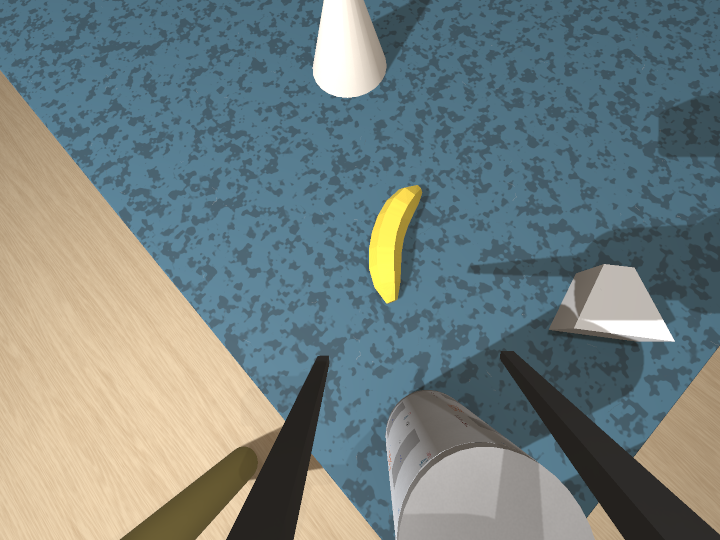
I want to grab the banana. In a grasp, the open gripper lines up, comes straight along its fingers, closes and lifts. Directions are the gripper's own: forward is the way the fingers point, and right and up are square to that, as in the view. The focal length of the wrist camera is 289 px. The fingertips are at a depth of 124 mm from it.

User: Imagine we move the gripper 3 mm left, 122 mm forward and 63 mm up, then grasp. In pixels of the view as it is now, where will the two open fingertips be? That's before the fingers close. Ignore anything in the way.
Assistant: (339, 197) and (433, 192)

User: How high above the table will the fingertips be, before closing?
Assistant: 36 mm

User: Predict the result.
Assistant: The fingers miss it, and close on air.
